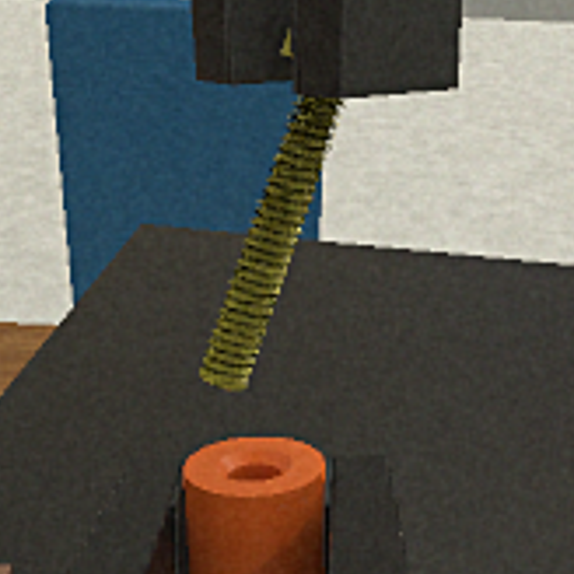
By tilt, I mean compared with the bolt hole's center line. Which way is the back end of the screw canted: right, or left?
It's canted right.
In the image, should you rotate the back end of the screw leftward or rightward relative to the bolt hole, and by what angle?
Leftward, 21°
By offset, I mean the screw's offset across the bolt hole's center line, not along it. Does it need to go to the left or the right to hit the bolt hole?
right
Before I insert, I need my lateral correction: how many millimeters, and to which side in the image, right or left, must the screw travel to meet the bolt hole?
4.6 mm, right
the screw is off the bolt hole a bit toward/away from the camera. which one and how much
toward, 2.9 mm
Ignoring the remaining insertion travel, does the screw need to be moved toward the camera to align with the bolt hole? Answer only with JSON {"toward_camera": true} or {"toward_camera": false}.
{"toward_camera": false}
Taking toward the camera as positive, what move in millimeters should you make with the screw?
-2.9 mm
